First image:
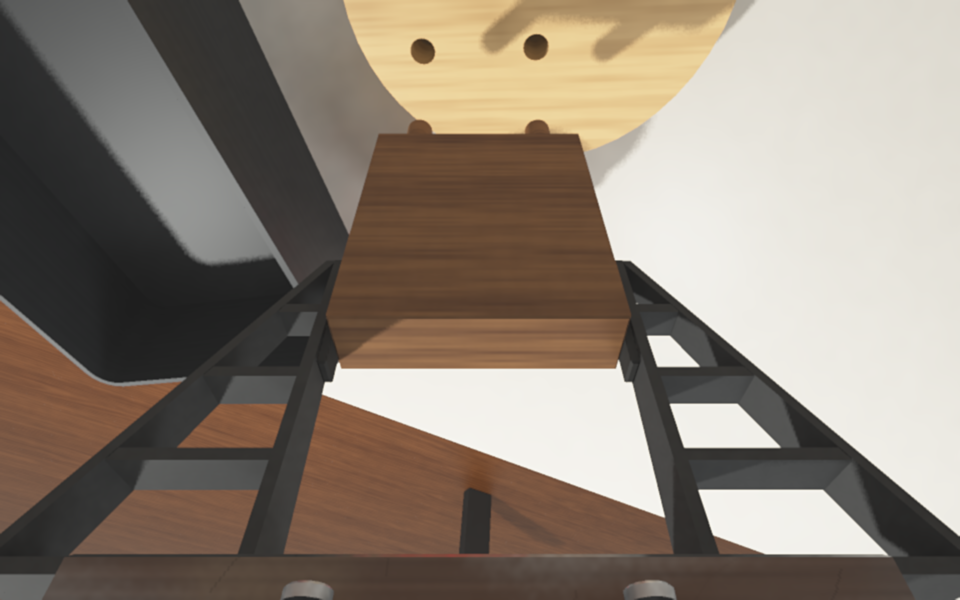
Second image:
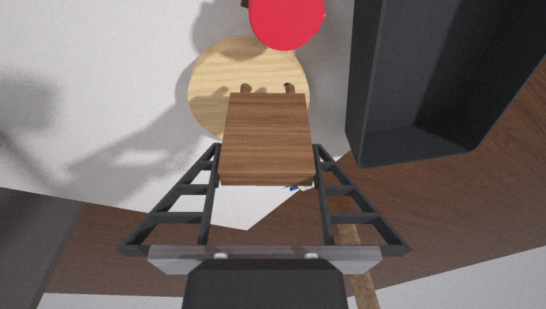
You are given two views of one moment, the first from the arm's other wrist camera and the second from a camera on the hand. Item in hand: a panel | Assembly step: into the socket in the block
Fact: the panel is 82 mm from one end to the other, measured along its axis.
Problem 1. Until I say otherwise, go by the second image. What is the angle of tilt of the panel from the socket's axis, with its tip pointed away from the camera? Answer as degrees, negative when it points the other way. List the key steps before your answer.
If it were straight, the panel would be seen about 35° from end-on
It's seen about 36° from end-on
Its back end leans 36 - 35 = 1° away from the camera, so its tip points toward the camera
So: -1
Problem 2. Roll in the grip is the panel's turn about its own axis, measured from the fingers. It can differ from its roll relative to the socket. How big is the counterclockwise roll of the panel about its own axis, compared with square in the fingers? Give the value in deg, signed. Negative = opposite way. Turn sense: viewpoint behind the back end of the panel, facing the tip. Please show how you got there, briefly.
Across its tip, its midline runs from x=240, y=86 to x=294, y=87
Square in the fingers, that would run from x=240, y=86 to x=294, y=87
So it's rolled about 0°
So: 0
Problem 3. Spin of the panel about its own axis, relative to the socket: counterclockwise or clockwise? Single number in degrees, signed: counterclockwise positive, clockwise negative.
-3
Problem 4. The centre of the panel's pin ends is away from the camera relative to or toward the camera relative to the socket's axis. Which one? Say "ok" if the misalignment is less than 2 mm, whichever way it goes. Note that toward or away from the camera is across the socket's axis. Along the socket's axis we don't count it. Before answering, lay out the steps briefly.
The second image: tip at x=267, y=86, socket at x=267, y=87
The first image: tip at x=478, y=130, socket at x=478, y=49
Let g be the gap along the axis, d the offset away from the second image's camera, and s the offset to the right in the second image
s ≈ 0.2 mm
In the second image it looks -0.5 mm out along the axis: 0.58 g + 0.82 d = -0.5
In the first image it looks 20.8 mm out along the axis: 0.34 g - 0.91 d + 0.23 s = 20.8
Solving: g = 20.5 mm, d = -15.1 mm
So: toward
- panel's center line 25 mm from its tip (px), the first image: x=478, y=175
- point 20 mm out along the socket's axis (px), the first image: x=474, y=77
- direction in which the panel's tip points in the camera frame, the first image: [0.00, -0.69, 0.72]
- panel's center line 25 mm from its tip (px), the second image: x=267, y=109
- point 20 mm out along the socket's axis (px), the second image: x=268, y=102
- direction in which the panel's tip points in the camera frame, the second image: [-0.01, -0.79, 0.62]
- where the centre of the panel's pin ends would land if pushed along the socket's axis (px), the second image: x=266, y=71
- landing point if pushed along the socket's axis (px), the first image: x=482, y=98
